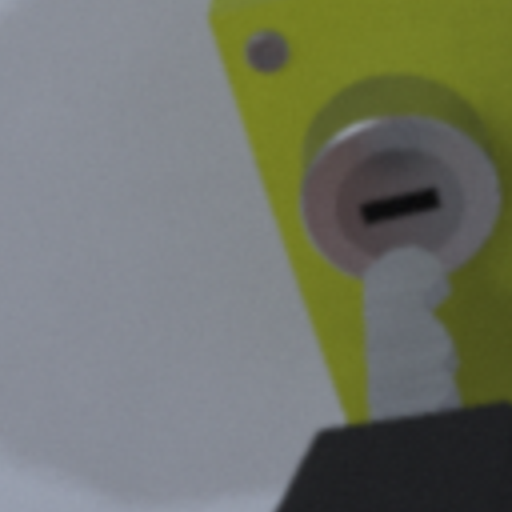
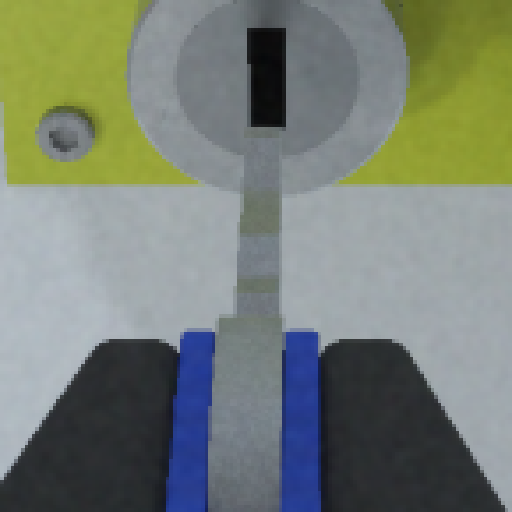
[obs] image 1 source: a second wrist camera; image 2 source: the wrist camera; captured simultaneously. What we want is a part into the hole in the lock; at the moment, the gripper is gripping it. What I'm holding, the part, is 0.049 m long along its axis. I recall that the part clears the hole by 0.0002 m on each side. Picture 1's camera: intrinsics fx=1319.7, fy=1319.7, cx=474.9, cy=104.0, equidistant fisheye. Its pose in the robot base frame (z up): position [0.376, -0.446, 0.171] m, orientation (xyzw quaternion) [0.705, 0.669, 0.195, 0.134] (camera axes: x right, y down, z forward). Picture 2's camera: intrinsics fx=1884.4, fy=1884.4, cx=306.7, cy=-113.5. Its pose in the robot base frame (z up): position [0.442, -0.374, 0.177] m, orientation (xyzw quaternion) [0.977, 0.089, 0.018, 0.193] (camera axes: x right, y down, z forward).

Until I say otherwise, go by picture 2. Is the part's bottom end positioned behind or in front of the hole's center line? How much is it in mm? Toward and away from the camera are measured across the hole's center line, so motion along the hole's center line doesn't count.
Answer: 0.0 mm

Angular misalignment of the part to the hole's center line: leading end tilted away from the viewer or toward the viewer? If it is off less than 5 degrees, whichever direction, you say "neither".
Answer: neither
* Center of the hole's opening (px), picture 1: [400, 205]
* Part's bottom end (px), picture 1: [404, 257]
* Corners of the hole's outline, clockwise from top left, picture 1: [358, 203], [436, 185], [442, 207], [364, 225]
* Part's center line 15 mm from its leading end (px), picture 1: [413, 344]
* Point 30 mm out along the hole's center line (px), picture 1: [415, 373]
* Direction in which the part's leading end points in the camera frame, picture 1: [-0.10, -0.45, 0.89]
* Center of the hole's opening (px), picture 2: [267, 78]
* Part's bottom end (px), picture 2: [264, 146]
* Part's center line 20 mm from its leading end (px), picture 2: [258, 305]
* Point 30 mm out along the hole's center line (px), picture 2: [258, 300]
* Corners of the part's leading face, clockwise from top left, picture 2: [246, 131], [281, 131], [282, 161], [246, 161]
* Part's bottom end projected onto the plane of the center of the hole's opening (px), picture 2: [266, 78]
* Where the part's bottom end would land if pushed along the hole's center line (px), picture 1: [400, 205]
